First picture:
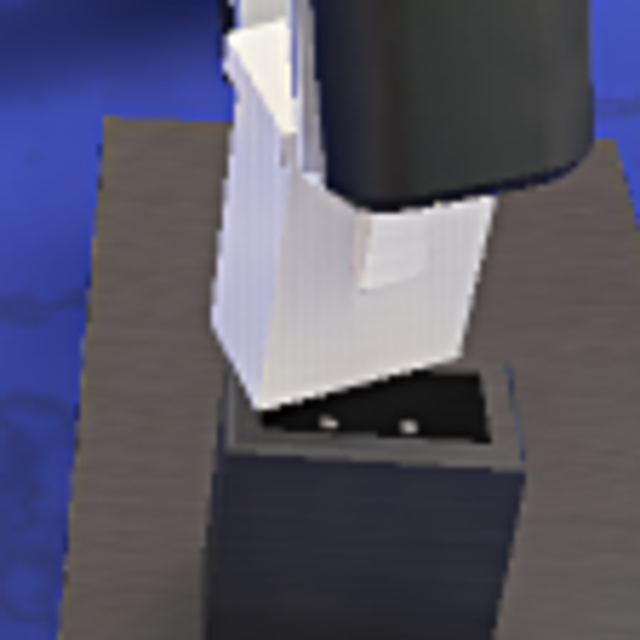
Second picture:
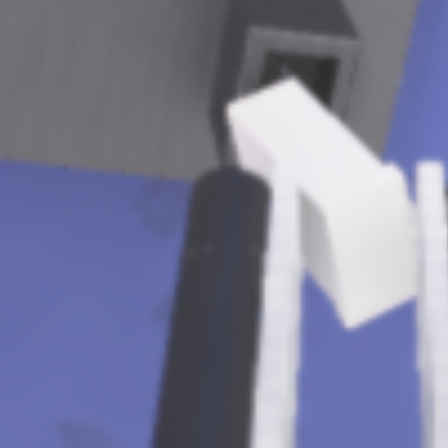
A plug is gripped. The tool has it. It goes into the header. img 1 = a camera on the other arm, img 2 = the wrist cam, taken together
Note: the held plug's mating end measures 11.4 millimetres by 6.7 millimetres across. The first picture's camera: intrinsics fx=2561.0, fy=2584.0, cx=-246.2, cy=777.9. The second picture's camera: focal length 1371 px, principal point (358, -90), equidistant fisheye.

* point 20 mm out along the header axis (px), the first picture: (428, 43)
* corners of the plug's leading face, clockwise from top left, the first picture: (210, 325), (406, 274), (457, 361), (256, 415)
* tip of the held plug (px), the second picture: (270, 141)
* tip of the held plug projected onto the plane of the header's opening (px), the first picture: (327, 379)
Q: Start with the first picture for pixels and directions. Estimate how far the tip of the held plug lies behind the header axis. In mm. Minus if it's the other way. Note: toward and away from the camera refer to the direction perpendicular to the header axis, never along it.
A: 2
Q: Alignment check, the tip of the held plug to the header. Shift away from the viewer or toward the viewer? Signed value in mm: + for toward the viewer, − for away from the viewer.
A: 2
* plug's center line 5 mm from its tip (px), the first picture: (344, 277)
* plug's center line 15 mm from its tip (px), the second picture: (346, 222)
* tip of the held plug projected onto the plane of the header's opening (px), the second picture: (266, 130)
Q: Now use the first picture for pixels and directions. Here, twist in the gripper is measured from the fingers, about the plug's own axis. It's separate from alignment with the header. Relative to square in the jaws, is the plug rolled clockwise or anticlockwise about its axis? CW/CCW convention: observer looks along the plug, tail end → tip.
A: anticlockwise
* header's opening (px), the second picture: (291, 110)
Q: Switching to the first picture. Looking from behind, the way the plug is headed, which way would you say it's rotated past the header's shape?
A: Counterclockwise.
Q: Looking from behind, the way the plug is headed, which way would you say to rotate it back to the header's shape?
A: Clockwise.
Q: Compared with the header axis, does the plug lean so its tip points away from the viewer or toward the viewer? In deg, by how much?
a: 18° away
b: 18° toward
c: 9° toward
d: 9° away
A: a
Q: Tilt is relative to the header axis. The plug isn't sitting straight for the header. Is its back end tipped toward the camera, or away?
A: Toward
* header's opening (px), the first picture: (372, 401)
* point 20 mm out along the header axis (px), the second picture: (329, 215)
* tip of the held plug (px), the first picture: (332, 343)
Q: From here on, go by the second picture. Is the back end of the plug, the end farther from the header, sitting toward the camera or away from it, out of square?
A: Away from it
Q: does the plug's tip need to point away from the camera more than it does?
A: yes
